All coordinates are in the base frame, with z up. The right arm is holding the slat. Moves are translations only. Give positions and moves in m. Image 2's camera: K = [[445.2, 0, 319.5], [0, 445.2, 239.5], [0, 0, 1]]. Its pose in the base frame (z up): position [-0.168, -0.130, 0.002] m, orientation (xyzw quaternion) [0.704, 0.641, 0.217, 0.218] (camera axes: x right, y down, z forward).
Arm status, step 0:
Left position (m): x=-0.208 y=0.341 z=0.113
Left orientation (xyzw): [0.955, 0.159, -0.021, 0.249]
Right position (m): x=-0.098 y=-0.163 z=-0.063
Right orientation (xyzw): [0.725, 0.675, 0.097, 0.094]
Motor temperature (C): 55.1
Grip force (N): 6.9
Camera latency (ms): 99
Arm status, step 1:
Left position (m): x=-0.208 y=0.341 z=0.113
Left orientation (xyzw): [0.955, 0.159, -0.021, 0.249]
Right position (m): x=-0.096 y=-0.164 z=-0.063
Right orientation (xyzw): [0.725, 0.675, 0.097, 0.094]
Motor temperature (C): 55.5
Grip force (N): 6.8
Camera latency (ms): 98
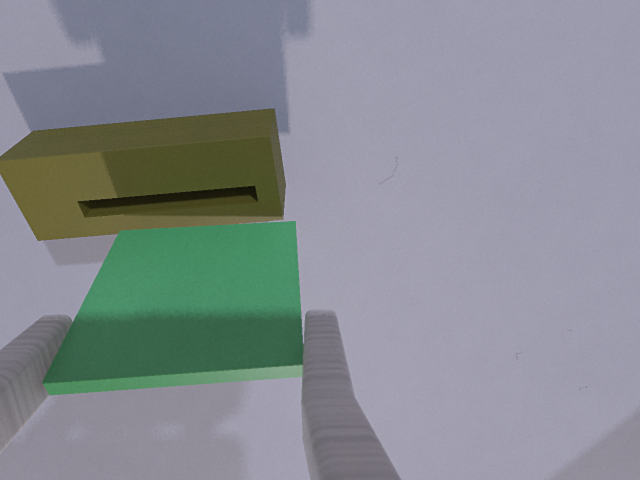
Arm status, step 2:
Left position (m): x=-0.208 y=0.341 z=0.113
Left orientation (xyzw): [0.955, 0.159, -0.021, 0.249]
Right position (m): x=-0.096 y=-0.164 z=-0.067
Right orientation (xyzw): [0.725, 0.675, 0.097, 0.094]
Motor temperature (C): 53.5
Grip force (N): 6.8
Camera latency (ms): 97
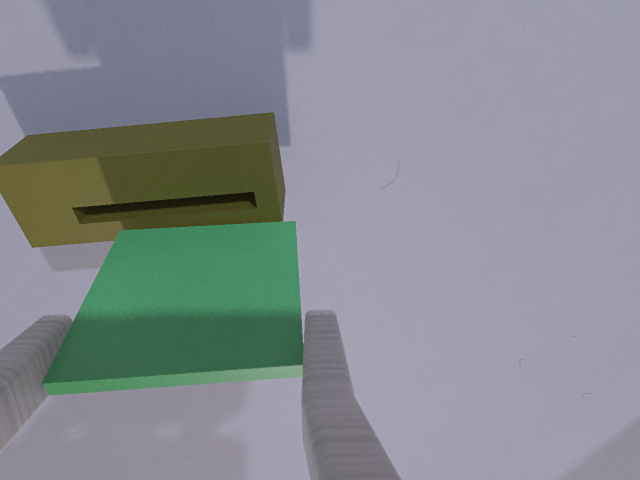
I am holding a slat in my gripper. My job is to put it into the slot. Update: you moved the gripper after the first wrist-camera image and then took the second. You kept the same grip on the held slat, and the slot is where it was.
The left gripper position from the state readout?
x=-0.208 y=0.341 z=0.113
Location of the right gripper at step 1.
x=-0.096 y=-0.164 z=-0.063
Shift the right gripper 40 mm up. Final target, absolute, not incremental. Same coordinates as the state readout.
x=-0.096 y=-0.164 z=-0.027
